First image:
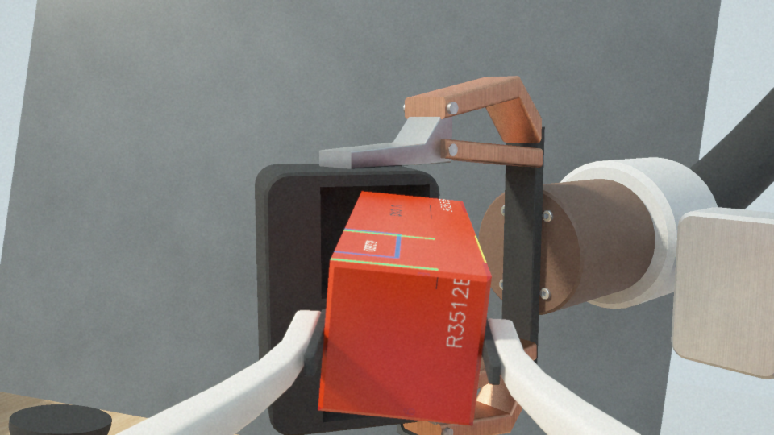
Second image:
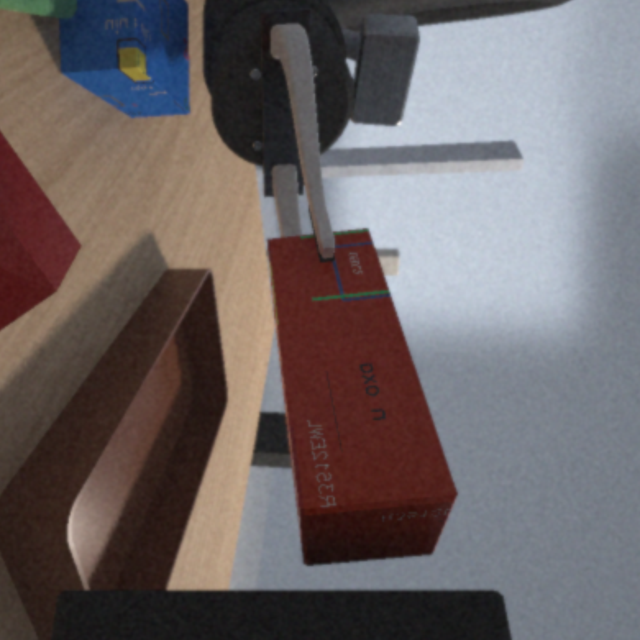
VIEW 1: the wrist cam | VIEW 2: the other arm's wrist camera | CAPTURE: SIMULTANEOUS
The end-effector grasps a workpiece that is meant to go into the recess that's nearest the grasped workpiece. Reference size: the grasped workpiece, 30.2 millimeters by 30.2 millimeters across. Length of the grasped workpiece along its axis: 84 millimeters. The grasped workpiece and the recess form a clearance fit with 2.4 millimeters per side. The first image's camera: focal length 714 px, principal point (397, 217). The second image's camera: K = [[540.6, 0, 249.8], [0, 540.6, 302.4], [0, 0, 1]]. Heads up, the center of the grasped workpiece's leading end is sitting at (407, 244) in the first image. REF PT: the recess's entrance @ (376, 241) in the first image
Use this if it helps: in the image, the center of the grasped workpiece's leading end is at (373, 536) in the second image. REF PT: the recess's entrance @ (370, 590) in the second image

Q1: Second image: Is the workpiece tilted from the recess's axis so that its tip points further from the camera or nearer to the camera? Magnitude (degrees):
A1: Nearer, 16°

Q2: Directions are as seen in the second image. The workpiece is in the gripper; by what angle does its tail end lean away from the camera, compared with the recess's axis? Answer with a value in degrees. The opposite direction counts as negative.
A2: 16

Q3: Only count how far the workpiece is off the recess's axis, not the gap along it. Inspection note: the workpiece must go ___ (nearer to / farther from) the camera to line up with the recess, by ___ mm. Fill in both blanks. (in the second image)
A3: Farther from, 7.1 mm

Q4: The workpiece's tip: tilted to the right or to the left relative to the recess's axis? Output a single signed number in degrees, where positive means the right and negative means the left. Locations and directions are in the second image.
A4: 6

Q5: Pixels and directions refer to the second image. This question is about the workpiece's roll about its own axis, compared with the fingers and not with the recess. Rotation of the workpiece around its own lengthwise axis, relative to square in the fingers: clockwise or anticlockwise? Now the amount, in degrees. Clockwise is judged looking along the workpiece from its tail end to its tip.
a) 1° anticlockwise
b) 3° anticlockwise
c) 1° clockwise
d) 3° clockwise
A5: d

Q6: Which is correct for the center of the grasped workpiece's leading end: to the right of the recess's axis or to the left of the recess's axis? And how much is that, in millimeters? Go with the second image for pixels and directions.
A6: Right, 1.8 mm

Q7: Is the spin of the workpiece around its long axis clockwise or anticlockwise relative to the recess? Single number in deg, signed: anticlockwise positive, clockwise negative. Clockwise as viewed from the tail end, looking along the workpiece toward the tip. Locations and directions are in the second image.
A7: -5

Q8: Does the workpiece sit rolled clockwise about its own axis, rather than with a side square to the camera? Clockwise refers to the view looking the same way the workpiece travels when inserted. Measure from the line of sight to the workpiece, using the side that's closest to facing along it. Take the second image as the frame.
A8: No
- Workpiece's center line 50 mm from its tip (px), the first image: (405, 293)
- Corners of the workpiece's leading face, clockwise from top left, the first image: (364, 194), (459, 203), (448, 293), (356, 284)
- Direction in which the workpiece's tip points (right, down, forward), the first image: [0.02, -0.19, 0.98]
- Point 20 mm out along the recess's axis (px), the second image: (361, 491)
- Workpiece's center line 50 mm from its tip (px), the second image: (334, 351)
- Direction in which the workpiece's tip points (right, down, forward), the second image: [0.05, 0.71, -0.70]
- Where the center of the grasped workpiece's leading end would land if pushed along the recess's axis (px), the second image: (379, 590)
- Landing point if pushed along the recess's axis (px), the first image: (398, 239)
